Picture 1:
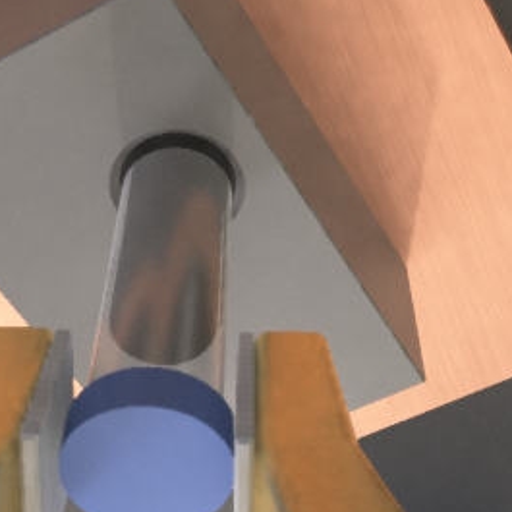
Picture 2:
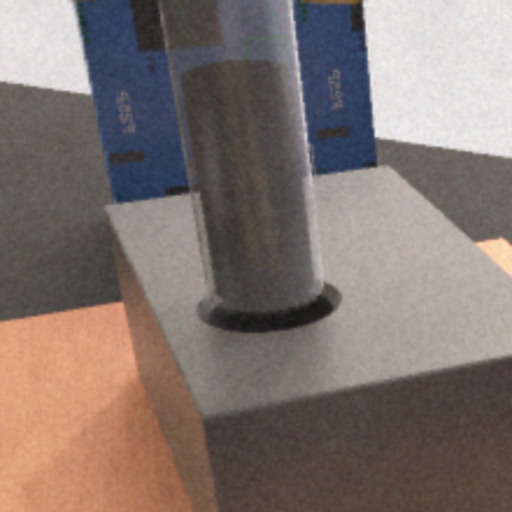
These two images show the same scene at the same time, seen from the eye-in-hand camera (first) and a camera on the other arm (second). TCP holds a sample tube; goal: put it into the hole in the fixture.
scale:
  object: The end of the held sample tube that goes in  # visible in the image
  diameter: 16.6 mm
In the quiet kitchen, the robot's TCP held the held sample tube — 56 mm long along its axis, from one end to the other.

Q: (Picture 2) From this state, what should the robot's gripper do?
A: It's lined up and straight, so guide it straight in.
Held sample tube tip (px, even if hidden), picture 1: (177, 190)
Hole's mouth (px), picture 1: (177, 187)
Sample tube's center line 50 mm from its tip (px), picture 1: (151, 431)
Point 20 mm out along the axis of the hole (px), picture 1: (168, 267)
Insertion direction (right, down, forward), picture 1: [0.00, -0.51, 0.86]
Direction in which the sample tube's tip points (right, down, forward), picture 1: [0.01, -0.51, 0.86]
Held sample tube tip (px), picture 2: (266, 295)
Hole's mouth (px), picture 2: (269, 302)
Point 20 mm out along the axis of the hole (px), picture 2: (250, 165)
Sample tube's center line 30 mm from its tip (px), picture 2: (236, 81)
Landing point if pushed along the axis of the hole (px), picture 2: (268, 303)
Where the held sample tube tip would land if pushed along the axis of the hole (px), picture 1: (178, 185)
